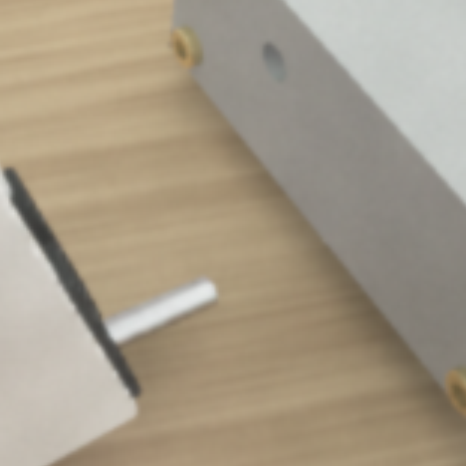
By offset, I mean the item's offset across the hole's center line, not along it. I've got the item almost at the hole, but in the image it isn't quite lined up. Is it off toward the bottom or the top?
bottom
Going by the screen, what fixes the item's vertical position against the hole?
Bring it higher
